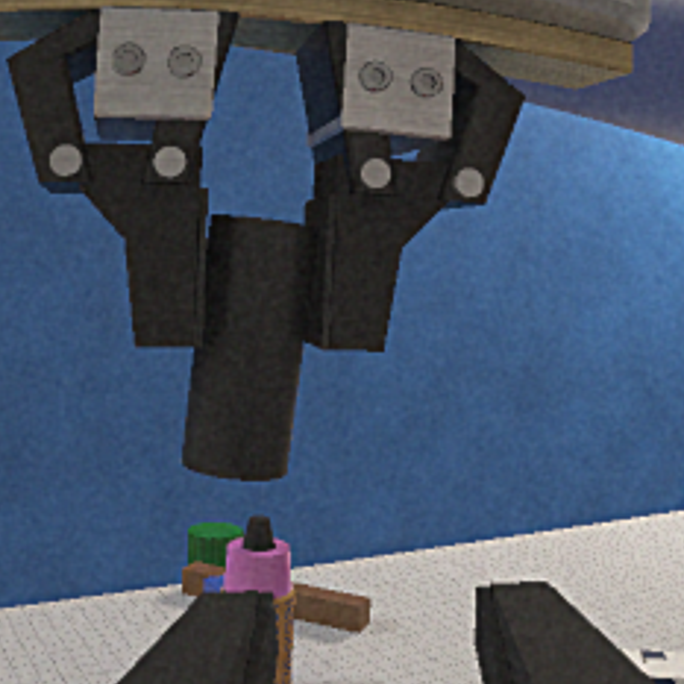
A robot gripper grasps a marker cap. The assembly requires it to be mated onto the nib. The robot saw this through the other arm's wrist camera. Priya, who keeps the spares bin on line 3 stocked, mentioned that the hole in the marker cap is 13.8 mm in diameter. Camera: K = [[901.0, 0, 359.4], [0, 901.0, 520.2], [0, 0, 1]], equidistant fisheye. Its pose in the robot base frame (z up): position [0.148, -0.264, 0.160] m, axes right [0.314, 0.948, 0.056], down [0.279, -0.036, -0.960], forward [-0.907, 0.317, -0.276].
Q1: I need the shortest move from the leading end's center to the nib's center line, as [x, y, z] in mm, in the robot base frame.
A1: [-11.2, 7.1, 0.0]
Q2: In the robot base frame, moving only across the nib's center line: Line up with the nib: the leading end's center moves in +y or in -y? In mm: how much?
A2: +y, 7 mm
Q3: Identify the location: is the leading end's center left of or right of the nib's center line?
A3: Left
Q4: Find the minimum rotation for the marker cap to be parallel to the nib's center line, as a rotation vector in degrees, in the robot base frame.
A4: [5, 0, 0]
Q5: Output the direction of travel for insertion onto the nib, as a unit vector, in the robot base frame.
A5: [0.00, 0.00, -1.00]
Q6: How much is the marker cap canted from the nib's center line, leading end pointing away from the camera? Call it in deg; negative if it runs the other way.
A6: -1
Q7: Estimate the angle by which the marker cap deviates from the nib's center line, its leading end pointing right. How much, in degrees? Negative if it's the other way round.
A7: -5
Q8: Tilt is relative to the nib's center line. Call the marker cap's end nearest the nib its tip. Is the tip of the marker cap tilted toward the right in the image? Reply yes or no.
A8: no
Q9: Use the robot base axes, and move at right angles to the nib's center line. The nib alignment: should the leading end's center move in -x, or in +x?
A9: -x
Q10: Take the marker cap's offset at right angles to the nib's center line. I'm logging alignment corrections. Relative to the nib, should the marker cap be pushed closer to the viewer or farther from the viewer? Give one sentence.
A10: It should be pushed farther from the viewer.
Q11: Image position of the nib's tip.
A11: x=259, y=518
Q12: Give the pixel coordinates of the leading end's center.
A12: x=233, y=468
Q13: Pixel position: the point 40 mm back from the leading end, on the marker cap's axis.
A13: x=265, y=225
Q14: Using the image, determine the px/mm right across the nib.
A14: 5.5
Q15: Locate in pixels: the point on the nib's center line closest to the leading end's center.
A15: x=261, y=453
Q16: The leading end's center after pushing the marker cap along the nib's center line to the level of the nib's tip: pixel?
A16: x=232, y=538
